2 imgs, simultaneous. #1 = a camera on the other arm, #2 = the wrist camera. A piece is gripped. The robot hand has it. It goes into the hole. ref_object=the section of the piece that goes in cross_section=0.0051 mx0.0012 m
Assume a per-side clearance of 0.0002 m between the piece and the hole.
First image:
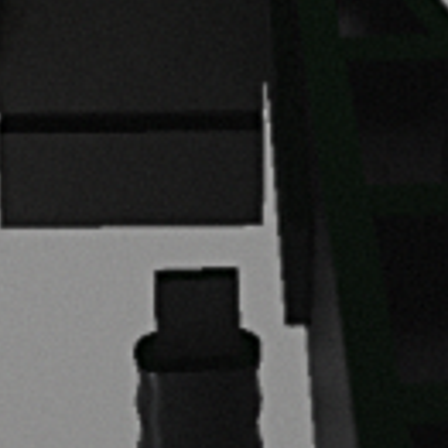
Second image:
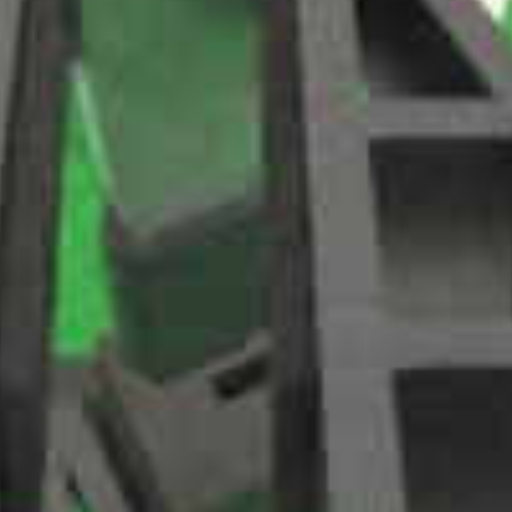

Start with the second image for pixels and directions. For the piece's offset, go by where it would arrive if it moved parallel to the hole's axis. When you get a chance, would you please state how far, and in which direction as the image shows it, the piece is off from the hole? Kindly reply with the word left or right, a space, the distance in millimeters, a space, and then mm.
left 3.3 mm

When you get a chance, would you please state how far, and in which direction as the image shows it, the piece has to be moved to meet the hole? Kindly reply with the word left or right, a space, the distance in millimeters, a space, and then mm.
right 3.3 mm

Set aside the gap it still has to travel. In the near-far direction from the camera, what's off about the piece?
It's too near the camera.

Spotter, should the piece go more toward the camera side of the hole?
No

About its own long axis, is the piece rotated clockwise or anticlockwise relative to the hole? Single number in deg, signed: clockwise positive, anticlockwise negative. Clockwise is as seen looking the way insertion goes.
2

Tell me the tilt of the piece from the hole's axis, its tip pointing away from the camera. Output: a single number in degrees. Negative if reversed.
1

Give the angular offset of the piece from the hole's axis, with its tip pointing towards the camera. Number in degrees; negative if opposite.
-1
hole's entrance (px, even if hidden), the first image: (133, 173)
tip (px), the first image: (196, 273)
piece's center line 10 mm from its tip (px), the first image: (199, 407)
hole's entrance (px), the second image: (261, 369)
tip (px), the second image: (196, 357)
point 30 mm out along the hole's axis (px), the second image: (260, 149)
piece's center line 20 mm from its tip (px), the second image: (183, 218)
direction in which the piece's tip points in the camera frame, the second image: [0.02, 0.52, 0.85]
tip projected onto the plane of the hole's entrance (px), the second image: (199, 401)
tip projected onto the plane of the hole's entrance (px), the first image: (196, 174)
